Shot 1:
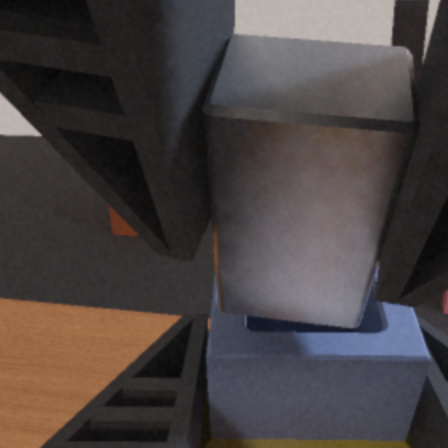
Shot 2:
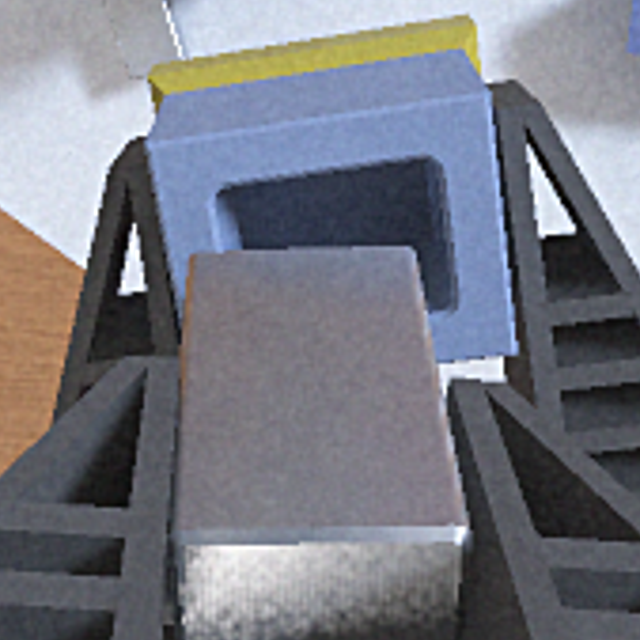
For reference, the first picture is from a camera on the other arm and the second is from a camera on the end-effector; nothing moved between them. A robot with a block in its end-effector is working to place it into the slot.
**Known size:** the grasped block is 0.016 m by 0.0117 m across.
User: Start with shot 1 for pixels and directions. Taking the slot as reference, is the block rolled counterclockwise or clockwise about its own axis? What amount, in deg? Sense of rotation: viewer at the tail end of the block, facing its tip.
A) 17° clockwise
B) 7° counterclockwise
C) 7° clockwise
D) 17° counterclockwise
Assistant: C

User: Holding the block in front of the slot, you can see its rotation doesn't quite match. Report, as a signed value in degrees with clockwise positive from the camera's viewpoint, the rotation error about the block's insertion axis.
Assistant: +7 degrees
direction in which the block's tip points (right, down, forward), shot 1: [-0.01, 0.64, 0.77]
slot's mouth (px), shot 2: (334, 252)
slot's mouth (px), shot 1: (311, 295)

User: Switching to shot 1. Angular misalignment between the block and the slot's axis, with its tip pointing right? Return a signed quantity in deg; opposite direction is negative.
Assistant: -1

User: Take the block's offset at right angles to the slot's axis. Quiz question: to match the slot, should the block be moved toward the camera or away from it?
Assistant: Away from it

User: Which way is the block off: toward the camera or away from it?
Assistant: Toward the camera, 2.9 mm.
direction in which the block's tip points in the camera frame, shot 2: [0.04, -0.53, 0.85]

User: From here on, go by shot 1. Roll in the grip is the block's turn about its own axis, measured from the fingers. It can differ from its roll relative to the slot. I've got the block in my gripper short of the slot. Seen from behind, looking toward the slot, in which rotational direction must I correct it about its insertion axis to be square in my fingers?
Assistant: Clockwise

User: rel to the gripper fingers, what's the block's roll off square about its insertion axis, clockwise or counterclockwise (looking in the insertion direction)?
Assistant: counterclockwise
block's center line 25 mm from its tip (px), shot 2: (316, 579)
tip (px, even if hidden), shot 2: (301, 311)

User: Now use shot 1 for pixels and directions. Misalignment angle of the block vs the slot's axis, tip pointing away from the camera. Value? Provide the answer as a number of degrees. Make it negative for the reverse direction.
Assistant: +13

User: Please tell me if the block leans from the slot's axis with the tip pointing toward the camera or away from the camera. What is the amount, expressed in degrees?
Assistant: away, 13°
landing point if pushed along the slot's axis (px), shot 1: (290, 308)
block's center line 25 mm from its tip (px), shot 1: (311, 99)
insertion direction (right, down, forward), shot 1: [-0.02, 0.80, 0.60]
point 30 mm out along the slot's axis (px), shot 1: (337, 53)
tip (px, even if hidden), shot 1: (292, 281)
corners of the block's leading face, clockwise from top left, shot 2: (195, 254), (406, 247), (402, 365), (204, 369)
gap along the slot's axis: 4.3 mm
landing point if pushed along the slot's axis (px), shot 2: (301, 288)
